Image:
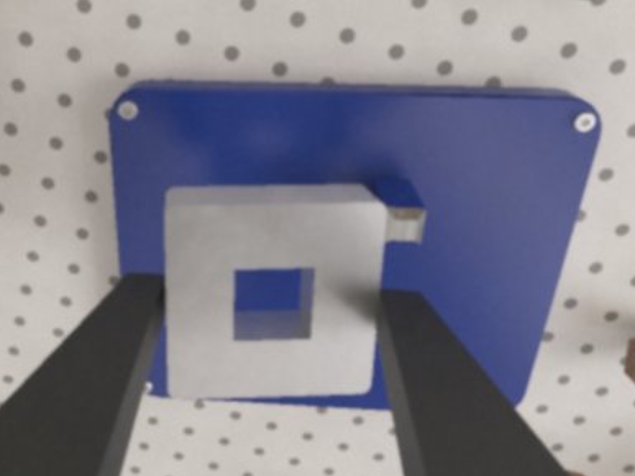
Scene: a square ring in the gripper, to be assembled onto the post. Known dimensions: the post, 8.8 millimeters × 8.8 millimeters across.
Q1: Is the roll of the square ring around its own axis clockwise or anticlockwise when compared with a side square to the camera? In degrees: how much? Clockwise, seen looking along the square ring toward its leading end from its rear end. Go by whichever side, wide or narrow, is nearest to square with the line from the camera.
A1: Clockwise, 18 degrees

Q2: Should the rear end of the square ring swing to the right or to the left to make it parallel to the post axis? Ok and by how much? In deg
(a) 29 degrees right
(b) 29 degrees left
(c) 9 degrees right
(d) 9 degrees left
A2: d

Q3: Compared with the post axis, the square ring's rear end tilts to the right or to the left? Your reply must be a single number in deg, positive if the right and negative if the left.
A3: 9

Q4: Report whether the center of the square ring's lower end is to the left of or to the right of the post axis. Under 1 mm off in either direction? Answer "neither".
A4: Left

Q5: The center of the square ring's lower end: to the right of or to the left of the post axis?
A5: Left

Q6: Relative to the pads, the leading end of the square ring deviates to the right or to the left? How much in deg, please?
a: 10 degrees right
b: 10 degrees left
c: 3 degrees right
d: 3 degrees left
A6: b

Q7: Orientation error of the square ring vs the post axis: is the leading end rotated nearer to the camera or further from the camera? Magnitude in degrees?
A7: Further, 5 degrees

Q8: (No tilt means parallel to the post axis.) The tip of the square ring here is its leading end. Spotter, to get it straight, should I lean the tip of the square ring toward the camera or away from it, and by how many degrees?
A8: Toward the camera, 5°
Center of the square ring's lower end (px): [264, 278]
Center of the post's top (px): [404, 230]
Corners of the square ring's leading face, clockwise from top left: [165, 186], [367, 184], [353, 359], [169, 365]
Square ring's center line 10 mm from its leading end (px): [272, 302]
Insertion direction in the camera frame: [0.08, -0.41, 0.91]
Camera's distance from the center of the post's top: 13.5 cm
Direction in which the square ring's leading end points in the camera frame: [-0.06, -0.29, 0.96]
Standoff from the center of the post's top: 16.6 mm
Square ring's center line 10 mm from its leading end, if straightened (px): [264, 308]
